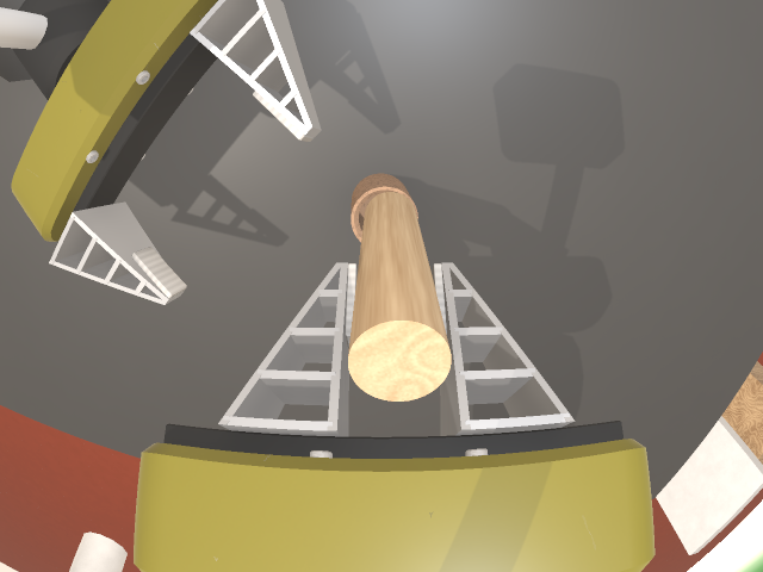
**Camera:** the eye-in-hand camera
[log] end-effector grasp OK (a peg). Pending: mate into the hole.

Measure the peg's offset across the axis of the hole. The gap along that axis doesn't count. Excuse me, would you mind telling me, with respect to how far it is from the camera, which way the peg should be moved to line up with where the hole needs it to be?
Farther from the camera
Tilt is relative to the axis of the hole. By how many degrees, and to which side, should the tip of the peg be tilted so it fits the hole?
4° to the left
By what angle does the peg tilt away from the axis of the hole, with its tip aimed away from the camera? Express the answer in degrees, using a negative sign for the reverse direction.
-1
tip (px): (390, 216)
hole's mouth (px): (384, 219)
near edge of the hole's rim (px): (378, 195)
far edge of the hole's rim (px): (391, 243)
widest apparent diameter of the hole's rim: 52 px
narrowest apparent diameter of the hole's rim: 49 px
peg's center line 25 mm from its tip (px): (391, 236)
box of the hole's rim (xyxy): [358, 194, 410, 243]
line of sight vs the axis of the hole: 17°
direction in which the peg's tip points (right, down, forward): [0.00, -0.46, 0.89]
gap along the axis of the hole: 0.9 mm
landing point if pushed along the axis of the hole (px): (390, 215)
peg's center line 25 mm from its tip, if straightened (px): (395, 234)
